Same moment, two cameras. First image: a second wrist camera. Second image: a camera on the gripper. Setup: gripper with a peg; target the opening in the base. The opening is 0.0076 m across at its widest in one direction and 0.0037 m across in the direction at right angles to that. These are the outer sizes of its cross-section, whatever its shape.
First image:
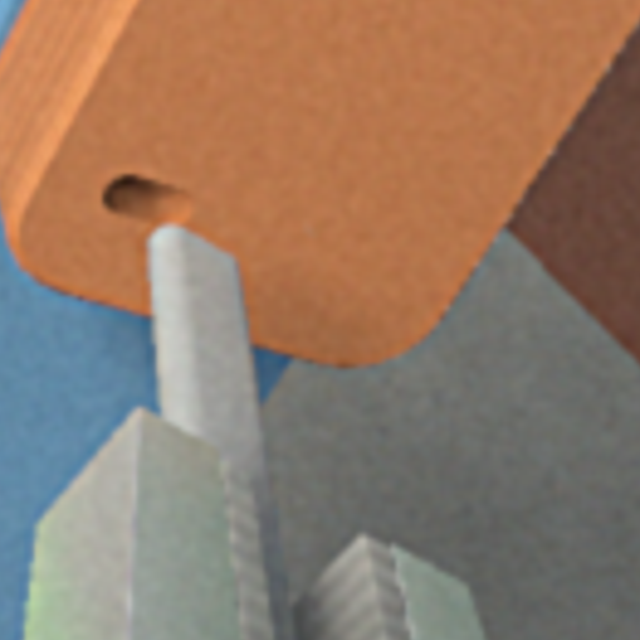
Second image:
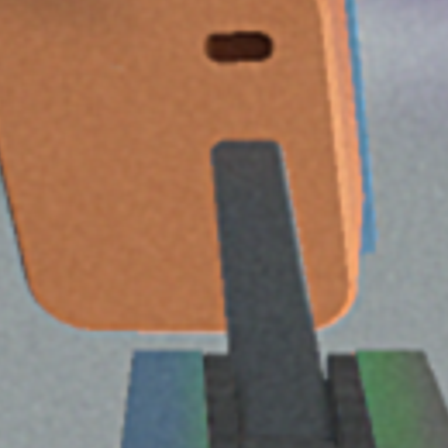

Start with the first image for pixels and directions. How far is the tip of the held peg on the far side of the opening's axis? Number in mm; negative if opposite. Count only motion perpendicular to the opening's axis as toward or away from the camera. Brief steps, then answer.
The first image: leading end at [193, 257], opening at [148, 201]
The second image: leading end at [246, 152], opening at [238, 47]
Let g be the gap along the axis, d the offset away from the first image's camera, and s the offset to the right in the first image
s ≈ 1.6 mm
In the first image it looks 4.8 mm out along the axis: 0.61 g + 0.79 d - 0.01 s = 4.8
In the second image it looks 9.8 mm out along the axis: 0.5 g - 0.39 d + 0.77 s = 9.8
Solving: g = 13.7 mm, d = -4.5 mm
Answer: -4.5
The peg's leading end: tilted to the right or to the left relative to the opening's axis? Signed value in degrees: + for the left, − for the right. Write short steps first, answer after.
Leading end at [193, 257]
20 mm back along its center line: [215, 439]
If it were straight, that would be at [271, 454]
The difference has a component of 47.6 px to the left
At about 16.5 px/mm, that's 47.6 / 16.5 = 2.9 mm
Its back end leans asin(2.9 / 20) = 8° that way, so its leading end points to the right
Answer: -8
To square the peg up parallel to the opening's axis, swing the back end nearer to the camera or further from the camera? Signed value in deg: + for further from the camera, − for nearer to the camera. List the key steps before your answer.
If it were straight, the peg would be seen about 40° from end-on
It's seen about 33° from end-on
Its back end leans 40 - 33 = 7° nearer to the camera, so its leading end points further from the camera
Answer: 7
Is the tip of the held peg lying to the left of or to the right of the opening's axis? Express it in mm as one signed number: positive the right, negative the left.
1.6
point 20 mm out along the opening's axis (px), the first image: [212, 370]
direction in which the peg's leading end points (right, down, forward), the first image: [0.00, -0.43, 0.90]
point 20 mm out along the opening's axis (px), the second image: [212, 153]
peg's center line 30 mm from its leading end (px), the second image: [274, 358]
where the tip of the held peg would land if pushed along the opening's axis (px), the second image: [261, 82]
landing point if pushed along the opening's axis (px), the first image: [151, 150]
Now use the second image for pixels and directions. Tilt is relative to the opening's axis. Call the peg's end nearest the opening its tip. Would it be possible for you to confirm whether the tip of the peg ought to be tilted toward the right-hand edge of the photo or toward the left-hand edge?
It ought to be tilted toward the right-hand edge.
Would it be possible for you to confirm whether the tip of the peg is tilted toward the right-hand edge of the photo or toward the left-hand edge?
It is tilted toward the left-hand edge.
